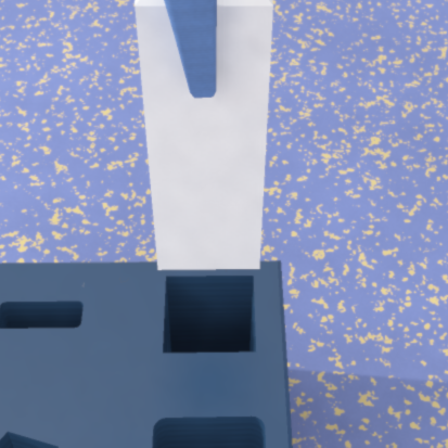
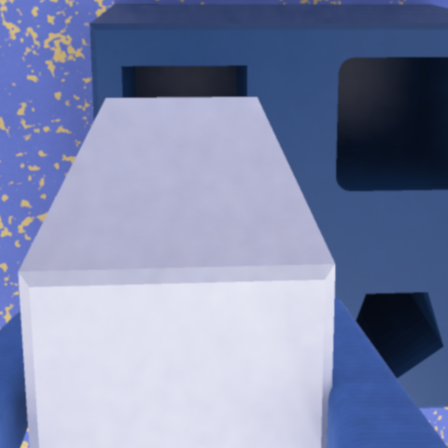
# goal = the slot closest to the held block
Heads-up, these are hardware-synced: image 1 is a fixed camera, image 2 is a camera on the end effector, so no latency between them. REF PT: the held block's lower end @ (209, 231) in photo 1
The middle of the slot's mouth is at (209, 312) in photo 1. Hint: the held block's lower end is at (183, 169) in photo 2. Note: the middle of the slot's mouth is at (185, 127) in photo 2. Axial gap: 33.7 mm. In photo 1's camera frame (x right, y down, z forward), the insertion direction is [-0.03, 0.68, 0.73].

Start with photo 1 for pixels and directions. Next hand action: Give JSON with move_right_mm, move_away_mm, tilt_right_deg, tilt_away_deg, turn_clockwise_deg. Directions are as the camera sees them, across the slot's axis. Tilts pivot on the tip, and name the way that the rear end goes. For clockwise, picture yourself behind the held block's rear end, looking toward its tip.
{"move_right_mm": -0.1, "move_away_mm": -0.2, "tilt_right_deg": 0, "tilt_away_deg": 0, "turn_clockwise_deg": 0}
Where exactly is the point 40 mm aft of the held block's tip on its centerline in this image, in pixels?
(207, 108)
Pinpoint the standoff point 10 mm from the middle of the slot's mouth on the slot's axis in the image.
(209, 290)
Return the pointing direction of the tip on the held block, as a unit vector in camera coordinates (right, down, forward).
[-0.03, 0.68, 0.73]
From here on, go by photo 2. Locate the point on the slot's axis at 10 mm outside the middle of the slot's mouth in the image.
(185, 138)
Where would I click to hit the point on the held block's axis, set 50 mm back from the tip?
(182, 289)
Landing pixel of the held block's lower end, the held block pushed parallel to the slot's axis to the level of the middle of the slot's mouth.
(184, 126)
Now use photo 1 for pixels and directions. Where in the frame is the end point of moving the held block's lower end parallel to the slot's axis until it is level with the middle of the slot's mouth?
(210, 312)
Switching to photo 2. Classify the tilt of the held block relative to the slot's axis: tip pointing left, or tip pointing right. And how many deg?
0°
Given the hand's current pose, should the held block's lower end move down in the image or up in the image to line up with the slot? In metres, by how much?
0.000 m
